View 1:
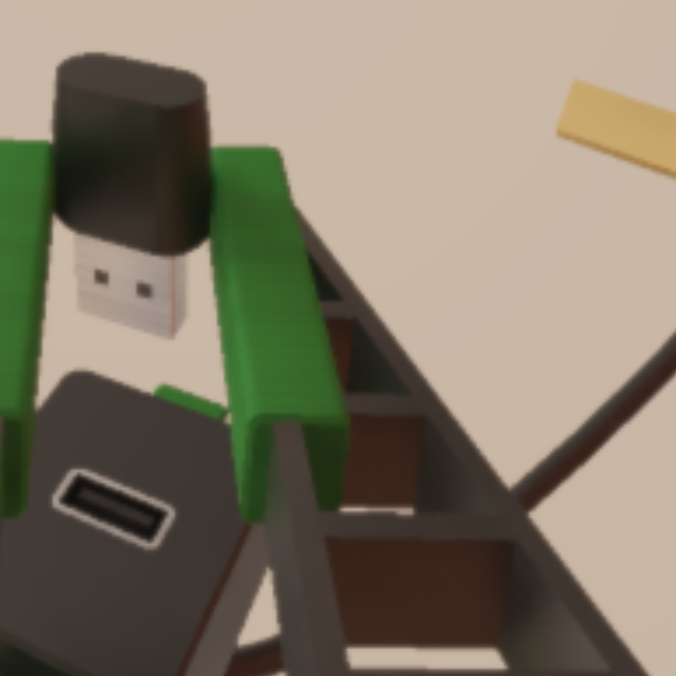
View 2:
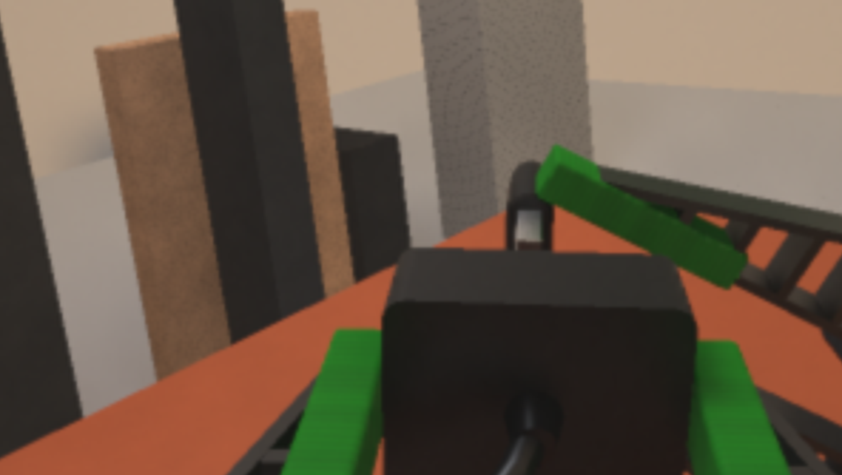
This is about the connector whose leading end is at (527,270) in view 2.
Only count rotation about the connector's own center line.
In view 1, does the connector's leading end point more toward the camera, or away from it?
Away
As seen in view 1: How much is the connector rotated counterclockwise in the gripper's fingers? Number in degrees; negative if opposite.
-25.8
